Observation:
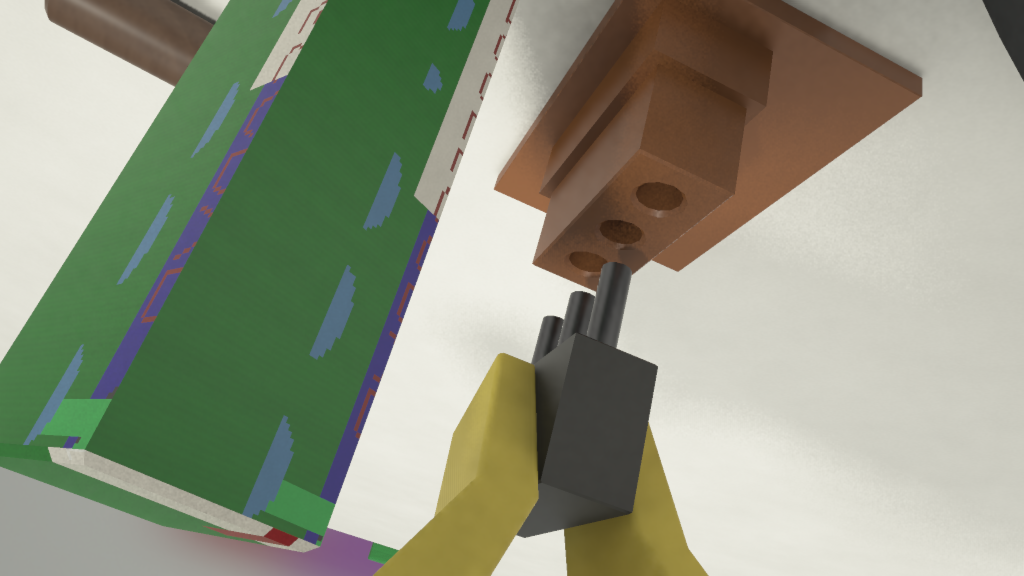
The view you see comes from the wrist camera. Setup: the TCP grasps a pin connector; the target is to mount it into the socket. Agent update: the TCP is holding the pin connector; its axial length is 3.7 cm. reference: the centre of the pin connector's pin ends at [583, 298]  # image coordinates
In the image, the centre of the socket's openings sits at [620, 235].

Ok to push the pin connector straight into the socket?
Not yet. Move the pin connector 4 mm right and 10 mm toward the camera. Then guide it straight in.
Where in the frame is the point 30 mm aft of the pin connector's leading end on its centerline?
[542, 468]
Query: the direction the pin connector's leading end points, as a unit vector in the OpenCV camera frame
[0.25, -0.85, 0.46]
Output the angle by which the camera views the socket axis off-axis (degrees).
56.2 deg
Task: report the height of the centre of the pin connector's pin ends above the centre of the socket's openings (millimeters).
7 mm
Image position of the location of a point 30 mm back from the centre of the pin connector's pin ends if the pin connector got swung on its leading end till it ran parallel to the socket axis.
[542, 468]
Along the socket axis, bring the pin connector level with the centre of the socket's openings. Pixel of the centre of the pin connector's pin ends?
[592, 261]
